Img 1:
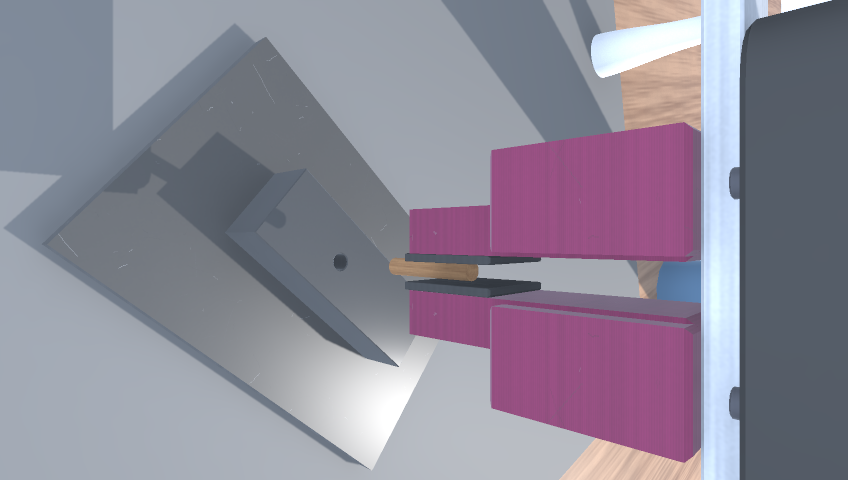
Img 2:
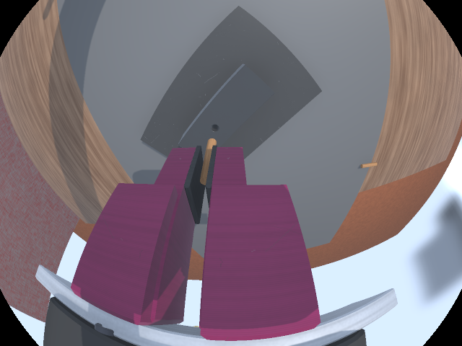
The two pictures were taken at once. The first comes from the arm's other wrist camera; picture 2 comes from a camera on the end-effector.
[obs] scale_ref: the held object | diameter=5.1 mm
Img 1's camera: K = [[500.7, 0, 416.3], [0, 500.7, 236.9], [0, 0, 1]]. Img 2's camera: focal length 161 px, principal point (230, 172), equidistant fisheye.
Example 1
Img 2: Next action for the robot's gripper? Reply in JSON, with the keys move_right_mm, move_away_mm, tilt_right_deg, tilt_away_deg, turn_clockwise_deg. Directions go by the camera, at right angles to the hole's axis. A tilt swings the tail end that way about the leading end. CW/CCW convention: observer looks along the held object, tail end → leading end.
{"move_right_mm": 0.0, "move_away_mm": 2.5, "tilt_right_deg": -1, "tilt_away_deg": -3, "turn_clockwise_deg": 0}
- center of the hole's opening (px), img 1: (340, 261)
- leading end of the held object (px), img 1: (395, 266)
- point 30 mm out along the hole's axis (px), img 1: (404, 265)
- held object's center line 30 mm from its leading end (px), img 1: (471, 271)
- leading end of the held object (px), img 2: (212, 142)
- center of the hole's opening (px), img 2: (214, 128)
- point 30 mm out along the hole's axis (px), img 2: (210, 151)
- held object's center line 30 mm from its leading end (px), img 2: (205, 180)
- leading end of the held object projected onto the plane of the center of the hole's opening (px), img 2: (215, 125)
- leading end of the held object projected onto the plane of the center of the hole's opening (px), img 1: (346, 263)
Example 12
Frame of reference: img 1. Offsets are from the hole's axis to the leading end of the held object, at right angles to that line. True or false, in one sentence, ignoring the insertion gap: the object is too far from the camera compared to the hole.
True, it is too far from the camera.
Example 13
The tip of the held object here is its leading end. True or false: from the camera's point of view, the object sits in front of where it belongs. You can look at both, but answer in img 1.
False
